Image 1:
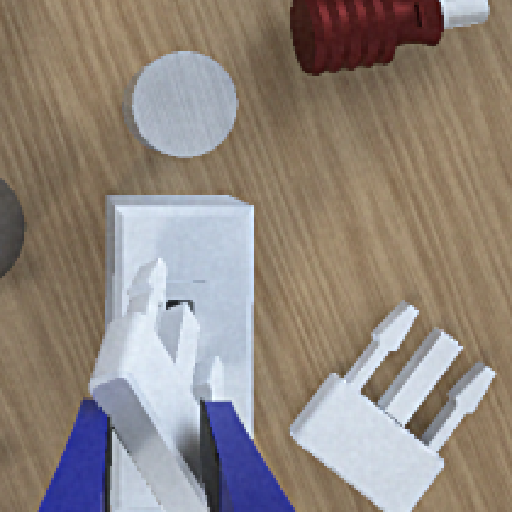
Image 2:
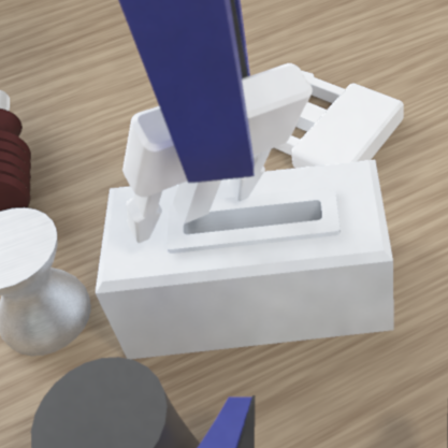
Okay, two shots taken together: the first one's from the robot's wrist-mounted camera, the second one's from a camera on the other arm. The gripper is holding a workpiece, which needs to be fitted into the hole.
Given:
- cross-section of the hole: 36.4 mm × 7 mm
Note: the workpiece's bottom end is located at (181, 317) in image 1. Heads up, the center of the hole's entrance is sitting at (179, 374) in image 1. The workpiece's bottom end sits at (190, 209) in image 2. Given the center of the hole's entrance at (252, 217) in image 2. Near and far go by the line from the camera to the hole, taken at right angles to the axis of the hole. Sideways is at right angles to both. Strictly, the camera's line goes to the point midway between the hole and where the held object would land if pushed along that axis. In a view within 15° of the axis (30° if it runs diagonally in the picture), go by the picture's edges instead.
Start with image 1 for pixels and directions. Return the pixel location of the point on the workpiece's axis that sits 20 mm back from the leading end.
(172, 367)
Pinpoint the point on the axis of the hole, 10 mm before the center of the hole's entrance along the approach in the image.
(185, 386)
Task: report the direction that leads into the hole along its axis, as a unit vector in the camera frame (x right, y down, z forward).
[-0.08, 0.02, 1.00]
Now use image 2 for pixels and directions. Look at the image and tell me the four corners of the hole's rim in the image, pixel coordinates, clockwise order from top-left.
(184, 214), (320, 199), (322, 219), (182, 235)
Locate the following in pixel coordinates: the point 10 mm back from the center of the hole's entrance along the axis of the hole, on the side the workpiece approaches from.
(247, 192)
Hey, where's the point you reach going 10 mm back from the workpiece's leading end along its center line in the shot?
(196, 191)
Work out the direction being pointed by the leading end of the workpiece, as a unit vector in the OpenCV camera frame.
[-0.28, 0.52, 0.81]
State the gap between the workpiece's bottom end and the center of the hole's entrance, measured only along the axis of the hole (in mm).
6
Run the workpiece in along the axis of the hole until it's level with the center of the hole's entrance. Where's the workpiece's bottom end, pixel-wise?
(194, 224)
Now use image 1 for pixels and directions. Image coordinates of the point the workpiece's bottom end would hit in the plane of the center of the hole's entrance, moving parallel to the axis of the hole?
(177, 311)
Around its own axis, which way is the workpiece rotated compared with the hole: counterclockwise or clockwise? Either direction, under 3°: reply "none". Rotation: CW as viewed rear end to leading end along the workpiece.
Counterclockwise
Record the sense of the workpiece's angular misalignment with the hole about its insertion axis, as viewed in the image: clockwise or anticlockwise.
anticlockwise
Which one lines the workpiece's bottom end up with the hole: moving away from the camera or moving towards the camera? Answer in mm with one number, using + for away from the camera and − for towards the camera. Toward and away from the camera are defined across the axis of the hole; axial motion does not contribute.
13
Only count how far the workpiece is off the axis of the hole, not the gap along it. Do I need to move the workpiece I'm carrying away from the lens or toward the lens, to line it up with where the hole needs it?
I need to move it away from the lens.
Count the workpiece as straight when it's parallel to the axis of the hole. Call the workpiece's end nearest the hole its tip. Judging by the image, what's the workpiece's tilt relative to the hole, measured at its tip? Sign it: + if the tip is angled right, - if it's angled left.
21°
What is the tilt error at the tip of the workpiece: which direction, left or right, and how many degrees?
Right, 21°
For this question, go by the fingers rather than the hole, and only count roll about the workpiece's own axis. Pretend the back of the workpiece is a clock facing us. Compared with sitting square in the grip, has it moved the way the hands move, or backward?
It has moved backward, 29°.
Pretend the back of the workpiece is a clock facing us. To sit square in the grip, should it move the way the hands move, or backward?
It should move the way the hands move, 29°.
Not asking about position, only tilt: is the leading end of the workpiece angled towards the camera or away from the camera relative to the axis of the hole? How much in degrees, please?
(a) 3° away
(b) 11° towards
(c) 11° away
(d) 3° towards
b
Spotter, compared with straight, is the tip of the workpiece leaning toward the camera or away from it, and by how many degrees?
Toward the camera, 11°
